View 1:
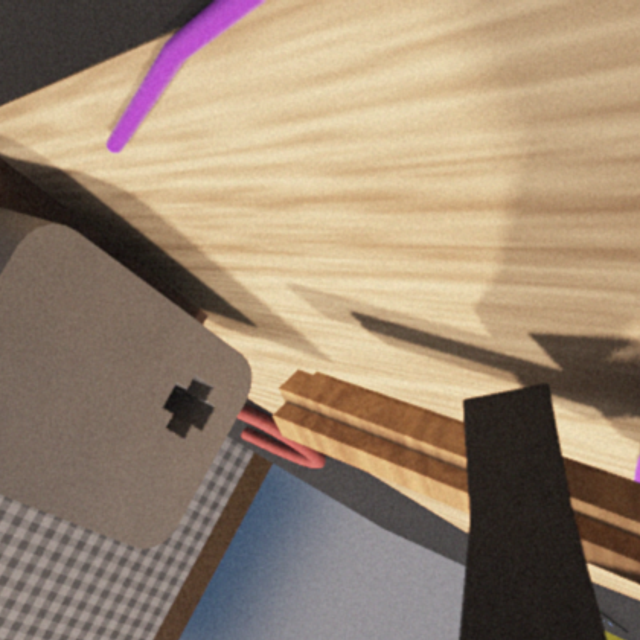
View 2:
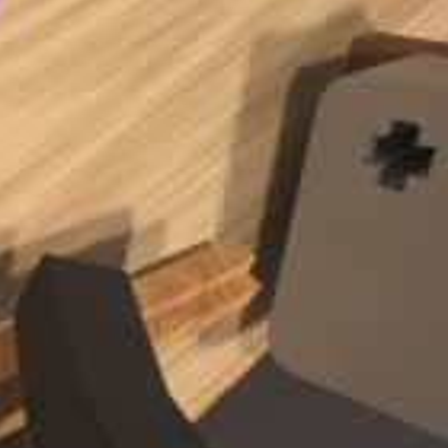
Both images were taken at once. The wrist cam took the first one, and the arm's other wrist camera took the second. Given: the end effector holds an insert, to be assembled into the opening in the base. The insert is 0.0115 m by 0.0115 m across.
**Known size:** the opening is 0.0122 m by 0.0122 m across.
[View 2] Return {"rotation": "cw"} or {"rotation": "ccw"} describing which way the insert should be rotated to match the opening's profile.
{"rotation": "ccw"}
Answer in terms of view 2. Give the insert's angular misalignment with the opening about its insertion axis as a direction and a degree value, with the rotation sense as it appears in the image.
clockwise 23 deg
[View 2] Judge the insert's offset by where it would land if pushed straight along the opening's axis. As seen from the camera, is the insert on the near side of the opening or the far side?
far
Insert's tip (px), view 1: (297, 402)
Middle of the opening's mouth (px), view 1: (190, 407)
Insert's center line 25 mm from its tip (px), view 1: (409, 445)
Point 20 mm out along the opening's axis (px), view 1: (254, 435)
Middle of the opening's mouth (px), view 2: (395, 156)
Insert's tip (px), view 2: (228, 271)
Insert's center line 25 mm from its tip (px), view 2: (134, 316)
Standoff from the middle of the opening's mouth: 38.3 mm
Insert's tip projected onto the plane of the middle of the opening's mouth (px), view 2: (340, 217)
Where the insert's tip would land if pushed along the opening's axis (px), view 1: (160, 349)
